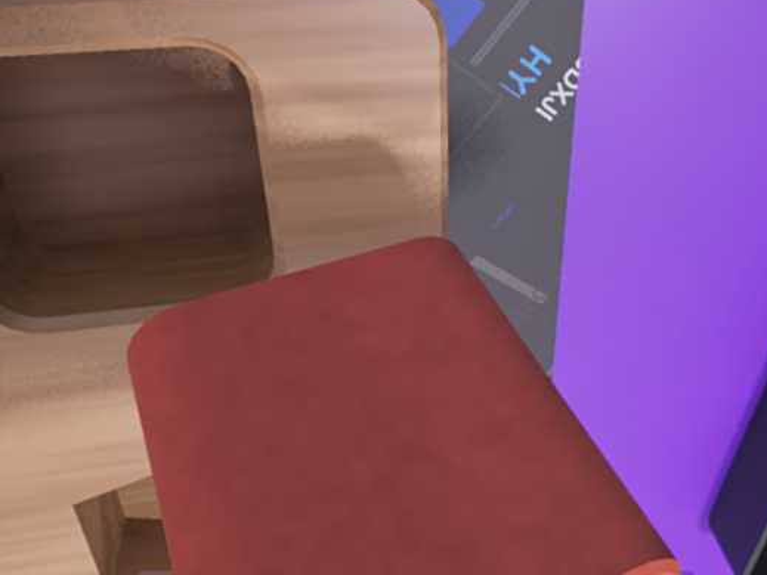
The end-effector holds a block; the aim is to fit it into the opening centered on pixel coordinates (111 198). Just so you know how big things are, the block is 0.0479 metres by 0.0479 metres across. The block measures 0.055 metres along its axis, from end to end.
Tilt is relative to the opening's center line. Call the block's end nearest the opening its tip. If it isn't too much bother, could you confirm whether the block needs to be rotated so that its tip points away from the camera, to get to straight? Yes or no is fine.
Yes
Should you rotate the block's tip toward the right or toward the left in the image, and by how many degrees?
Toward the right, 17°
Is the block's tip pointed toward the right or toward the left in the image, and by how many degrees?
Toward the left, 17°
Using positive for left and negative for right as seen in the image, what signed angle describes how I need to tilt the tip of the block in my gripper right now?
-17°
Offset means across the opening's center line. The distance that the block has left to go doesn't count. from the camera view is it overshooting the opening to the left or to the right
to the right
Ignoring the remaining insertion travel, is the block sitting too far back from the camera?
Yes.
